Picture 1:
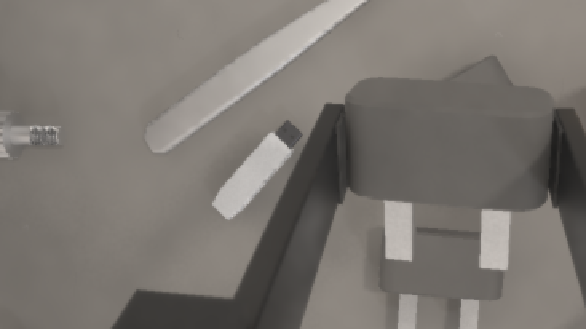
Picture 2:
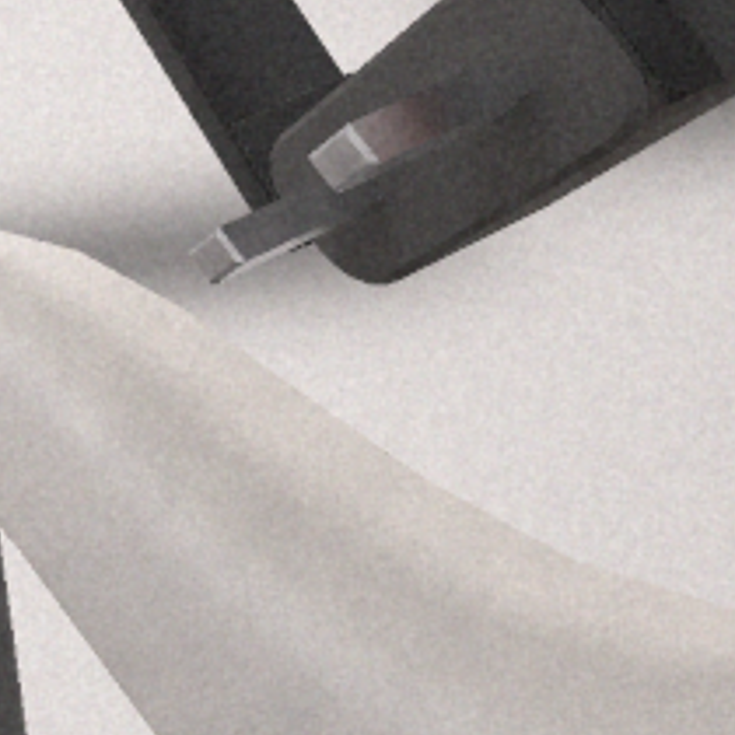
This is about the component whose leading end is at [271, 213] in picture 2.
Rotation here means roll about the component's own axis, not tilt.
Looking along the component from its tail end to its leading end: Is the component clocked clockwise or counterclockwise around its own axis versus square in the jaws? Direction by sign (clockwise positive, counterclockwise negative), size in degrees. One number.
9
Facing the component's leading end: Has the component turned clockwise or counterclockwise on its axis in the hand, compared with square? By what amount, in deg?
counterclockwise, 9°
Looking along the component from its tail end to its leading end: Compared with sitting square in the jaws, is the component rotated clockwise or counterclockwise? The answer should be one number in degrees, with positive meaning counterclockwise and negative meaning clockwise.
-9
